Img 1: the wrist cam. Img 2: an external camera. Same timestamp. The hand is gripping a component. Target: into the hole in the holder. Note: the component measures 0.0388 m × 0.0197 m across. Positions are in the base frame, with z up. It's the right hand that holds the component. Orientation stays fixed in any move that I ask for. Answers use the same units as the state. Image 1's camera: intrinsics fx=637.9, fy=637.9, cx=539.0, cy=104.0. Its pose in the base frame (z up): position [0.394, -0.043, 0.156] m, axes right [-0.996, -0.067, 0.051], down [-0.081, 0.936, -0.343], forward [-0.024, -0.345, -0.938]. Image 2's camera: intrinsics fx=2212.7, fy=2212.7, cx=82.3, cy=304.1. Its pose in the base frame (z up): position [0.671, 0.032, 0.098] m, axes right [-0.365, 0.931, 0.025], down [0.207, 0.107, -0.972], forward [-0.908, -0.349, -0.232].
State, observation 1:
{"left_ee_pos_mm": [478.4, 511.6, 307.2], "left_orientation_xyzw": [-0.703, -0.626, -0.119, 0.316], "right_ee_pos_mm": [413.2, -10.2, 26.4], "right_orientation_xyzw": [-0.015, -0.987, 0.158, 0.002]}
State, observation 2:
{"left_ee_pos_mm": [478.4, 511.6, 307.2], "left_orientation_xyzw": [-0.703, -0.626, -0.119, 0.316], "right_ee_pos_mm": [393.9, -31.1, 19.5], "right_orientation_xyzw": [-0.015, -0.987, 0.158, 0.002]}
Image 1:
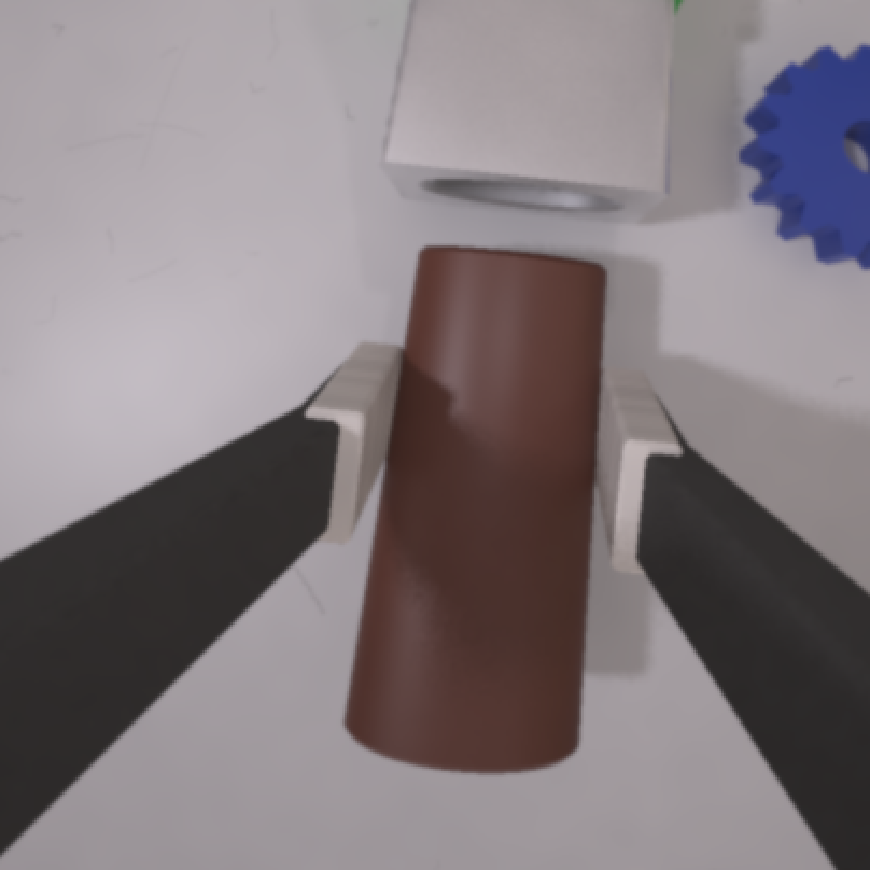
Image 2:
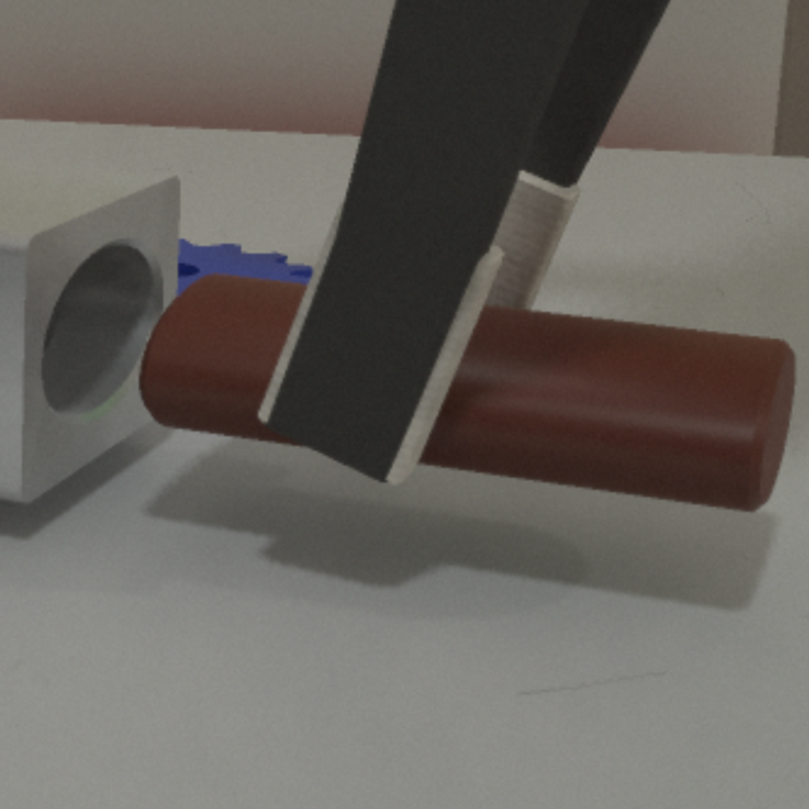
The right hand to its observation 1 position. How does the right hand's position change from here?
[19.3, 20.9, 6.9]
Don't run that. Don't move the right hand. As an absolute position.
[393.9, -31.1, 19.5]
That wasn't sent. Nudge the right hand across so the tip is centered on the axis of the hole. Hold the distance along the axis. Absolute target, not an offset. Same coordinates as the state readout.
[393.7, -31.1, 20.5]
